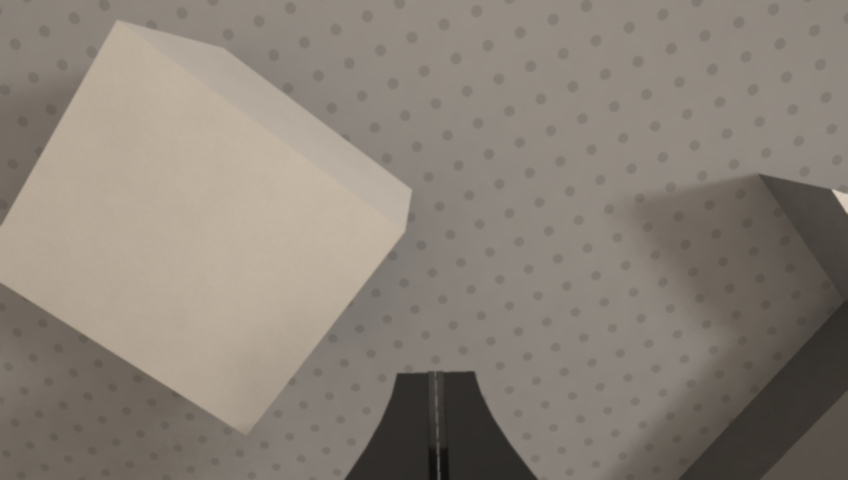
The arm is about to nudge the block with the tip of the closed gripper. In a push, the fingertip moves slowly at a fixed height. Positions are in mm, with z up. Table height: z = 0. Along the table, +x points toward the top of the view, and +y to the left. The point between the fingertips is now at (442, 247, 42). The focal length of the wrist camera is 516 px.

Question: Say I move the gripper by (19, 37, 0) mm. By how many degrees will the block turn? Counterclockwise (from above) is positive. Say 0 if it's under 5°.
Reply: -13

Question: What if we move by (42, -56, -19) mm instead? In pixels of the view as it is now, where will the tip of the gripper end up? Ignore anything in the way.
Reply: (658, 198)
